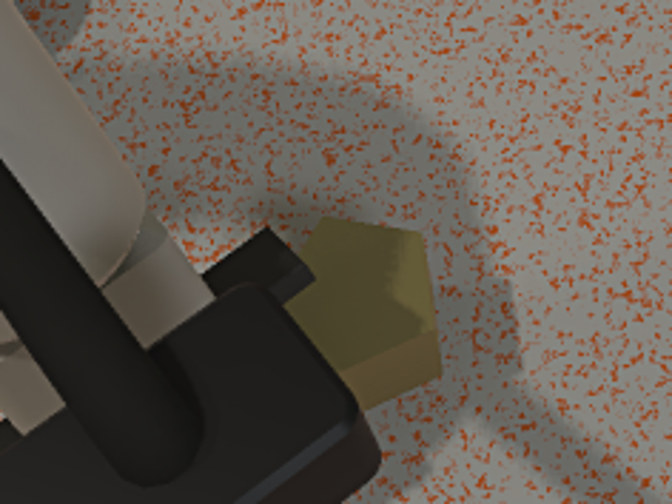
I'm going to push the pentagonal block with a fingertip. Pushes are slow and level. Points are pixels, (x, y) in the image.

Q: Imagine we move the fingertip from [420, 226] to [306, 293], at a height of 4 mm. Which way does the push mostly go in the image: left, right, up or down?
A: left

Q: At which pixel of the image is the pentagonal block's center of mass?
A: [365, 315]

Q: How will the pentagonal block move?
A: It slides, and turns counterclockwise by about 35° (seen from above).
